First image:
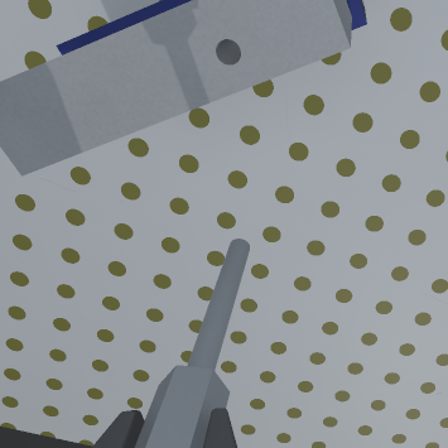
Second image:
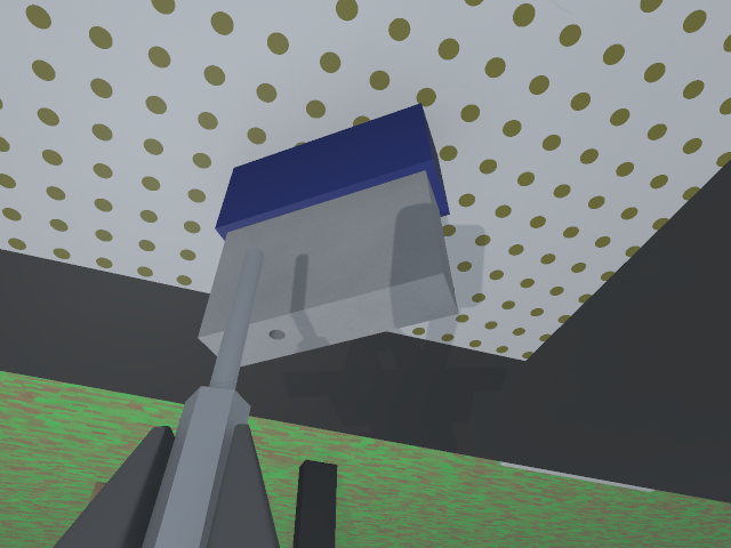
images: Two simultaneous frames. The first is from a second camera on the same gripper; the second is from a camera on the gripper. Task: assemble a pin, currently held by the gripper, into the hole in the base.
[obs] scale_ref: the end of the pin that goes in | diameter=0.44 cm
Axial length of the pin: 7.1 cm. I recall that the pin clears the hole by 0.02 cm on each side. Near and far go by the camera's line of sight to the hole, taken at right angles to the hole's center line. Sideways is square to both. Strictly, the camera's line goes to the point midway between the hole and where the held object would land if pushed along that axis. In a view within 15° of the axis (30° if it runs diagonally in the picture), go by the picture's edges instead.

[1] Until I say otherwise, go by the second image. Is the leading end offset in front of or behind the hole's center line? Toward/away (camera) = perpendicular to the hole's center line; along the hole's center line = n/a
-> in front

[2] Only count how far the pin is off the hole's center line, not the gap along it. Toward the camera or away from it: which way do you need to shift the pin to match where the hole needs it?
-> Away

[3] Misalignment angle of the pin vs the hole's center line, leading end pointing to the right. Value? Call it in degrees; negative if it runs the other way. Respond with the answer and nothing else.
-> +1

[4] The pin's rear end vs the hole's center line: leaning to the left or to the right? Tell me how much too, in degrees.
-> 1 degree left

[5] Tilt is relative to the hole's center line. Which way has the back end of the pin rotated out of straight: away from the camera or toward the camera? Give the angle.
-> Toward the camera, 4°

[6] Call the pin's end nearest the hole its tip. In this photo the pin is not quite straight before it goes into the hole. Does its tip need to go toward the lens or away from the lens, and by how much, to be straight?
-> Toward the lens, 4°
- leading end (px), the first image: (240, 246)
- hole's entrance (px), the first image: (228, 52)
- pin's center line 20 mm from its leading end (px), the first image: (221, 305)
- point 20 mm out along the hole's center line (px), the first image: (203, 75)
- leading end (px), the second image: (254, 254)
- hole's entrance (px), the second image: (277, 334)
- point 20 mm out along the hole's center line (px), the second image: (268, 394)
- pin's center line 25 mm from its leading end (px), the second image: (234, 336)
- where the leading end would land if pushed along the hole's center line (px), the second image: (258, 235)
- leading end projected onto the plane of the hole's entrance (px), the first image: (245, 231)
